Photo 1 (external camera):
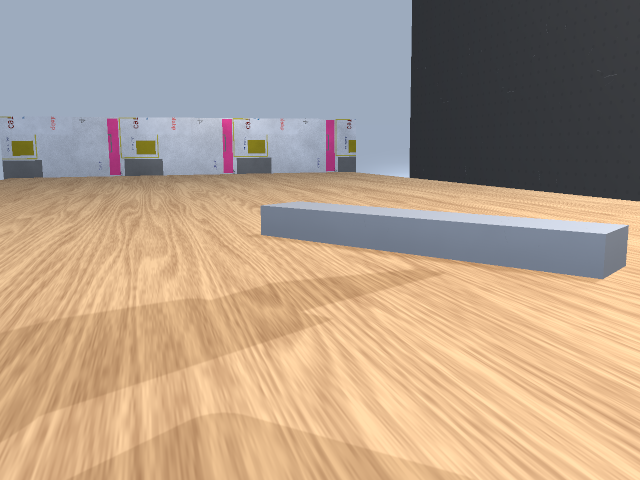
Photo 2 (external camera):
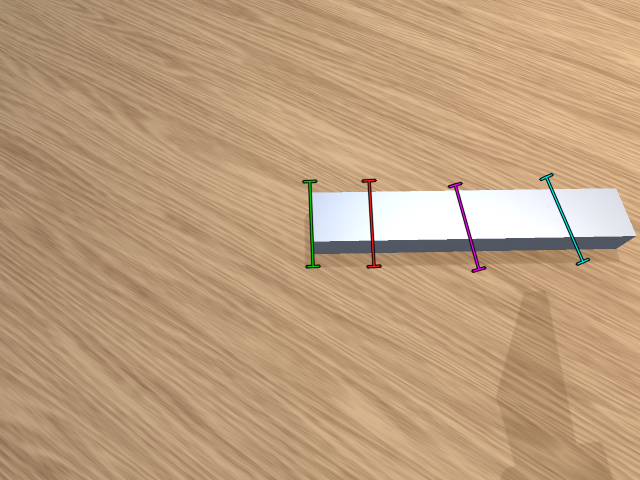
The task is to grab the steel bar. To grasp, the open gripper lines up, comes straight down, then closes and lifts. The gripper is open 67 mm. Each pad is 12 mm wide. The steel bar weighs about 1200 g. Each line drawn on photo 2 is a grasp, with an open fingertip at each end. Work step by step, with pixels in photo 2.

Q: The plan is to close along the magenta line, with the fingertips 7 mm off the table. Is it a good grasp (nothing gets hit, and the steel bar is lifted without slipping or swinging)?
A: Open fingertips: [455, 185] and [478, 269]
Way in: clear.
The fingers overlap it by 13 mm from their tips.
Width at the pads: 37 mm
Once gripped, the pads press on it head-on.
Weight: about 1200 g
Center of mass: [465, 221], 2 mm horizontally from the middle of where it's gripped
The pads can hold that.
Answer: Yes.
